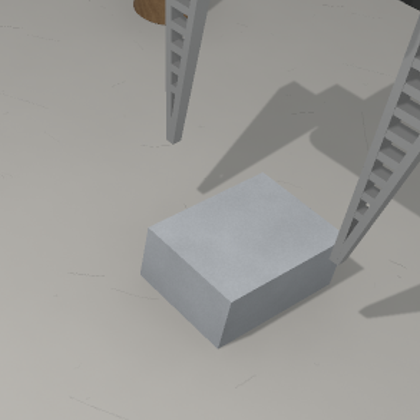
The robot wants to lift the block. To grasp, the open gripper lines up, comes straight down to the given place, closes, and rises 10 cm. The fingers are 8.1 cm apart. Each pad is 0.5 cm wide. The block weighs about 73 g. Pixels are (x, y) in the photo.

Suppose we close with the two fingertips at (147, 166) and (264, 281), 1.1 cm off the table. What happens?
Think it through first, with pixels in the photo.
Way in: a finger hits the block at (268, 256).
Answer: A finger hits the block on the way in.
